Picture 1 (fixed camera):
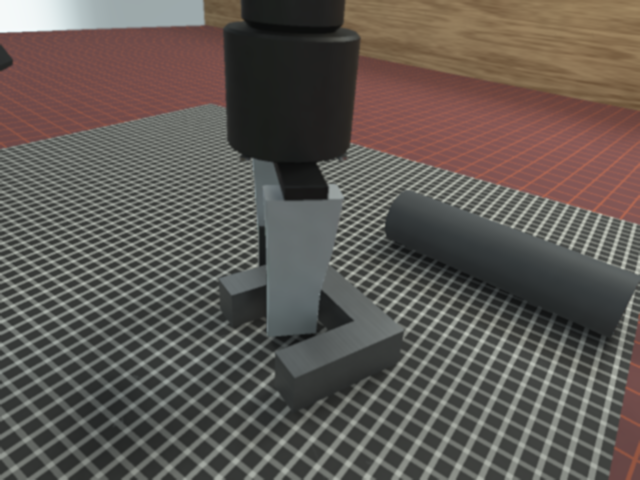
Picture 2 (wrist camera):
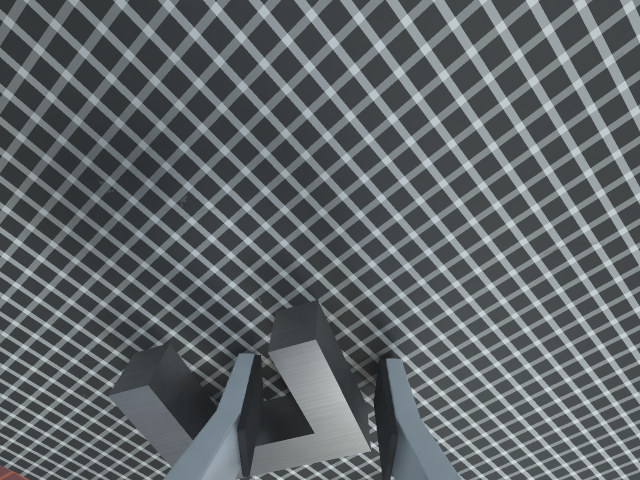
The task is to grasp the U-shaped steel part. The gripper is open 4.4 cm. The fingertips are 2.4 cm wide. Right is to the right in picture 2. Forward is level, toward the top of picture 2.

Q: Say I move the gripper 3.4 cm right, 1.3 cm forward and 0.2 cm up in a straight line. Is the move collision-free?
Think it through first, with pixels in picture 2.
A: Path of the gripper's tip: (319, 378) to (411, 359)
Height above the table: 0.5 cm to 0.6 cm
After 1.2 cm, a finger hits the U-shaped steel part at (284, 381).
Answer: No.
